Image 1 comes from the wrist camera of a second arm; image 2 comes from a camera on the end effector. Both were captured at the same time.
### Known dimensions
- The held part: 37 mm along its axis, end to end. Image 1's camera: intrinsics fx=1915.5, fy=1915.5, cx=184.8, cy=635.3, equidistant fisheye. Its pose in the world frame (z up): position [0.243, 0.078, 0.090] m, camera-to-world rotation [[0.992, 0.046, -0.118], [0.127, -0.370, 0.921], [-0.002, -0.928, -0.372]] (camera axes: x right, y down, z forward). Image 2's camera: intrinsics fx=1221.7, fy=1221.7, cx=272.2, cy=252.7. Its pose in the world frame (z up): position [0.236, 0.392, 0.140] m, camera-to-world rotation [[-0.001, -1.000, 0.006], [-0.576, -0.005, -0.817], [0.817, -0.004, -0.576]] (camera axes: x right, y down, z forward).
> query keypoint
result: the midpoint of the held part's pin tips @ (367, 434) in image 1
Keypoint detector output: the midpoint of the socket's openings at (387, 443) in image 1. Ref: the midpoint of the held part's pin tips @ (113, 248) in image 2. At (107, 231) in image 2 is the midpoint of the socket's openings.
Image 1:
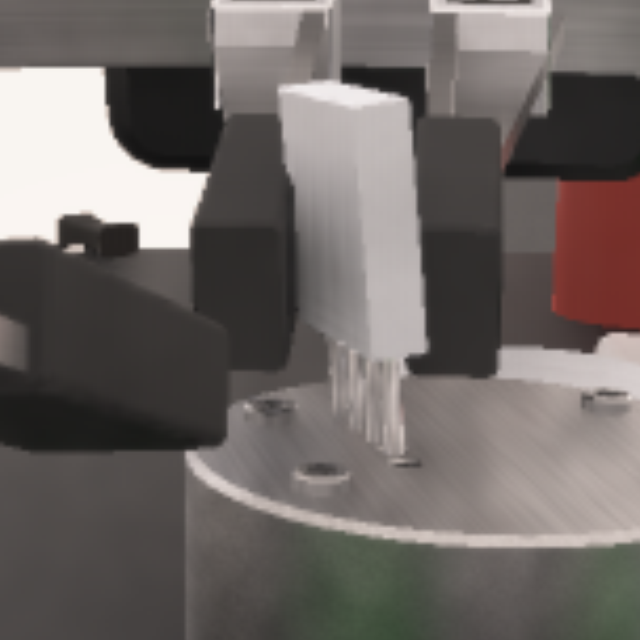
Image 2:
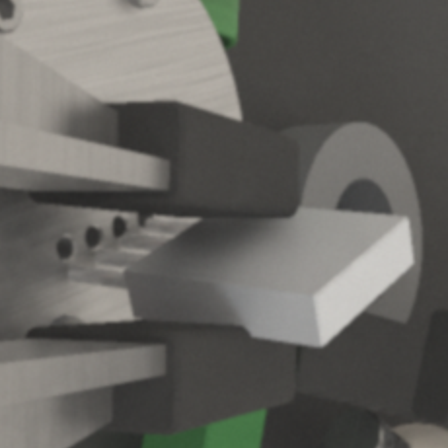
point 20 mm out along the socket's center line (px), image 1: (392, 261)
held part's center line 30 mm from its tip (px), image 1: (346, 160)
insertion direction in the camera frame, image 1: [0.00, 0.93, 0.37]
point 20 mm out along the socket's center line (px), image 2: (232, 229)
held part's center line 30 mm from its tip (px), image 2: (313, 272)
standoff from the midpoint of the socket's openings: 0.9 mm
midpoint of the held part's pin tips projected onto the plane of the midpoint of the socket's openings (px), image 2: (108, 248)
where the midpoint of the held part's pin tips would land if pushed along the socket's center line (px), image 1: (367, 442)

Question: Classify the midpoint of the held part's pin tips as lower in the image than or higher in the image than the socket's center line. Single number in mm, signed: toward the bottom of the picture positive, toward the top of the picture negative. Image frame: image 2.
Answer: 2.1

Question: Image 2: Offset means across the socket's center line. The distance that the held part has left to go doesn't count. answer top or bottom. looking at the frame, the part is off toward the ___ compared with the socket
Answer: bottom

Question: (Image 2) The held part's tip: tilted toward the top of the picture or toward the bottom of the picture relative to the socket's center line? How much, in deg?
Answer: up, 6 degrees

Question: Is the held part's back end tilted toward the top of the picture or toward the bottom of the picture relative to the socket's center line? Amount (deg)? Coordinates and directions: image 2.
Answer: down, 6 degrees

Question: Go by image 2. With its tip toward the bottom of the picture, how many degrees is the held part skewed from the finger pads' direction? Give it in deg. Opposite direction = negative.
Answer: -5

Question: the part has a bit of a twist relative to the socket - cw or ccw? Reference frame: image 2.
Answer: ccw

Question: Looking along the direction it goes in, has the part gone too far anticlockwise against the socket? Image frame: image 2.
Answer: Yes

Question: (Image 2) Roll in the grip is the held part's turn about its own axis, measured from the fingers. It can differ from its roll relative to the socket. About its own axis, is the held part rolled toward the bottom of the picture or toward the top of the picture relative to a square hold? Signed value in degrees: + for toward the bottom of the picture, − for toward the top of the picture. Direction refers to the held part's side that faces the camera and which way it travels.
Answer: 25

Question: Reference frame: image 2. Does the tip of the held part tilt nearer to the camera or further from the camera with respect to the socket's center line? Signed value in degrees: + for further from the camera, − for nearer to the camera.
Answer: -2

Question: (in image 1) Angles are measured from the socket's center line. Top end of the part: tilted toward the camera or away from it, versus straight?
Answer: Toward

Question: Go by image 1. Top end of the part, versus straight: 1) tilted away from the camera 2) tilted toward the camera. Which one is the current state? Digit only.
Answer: 2
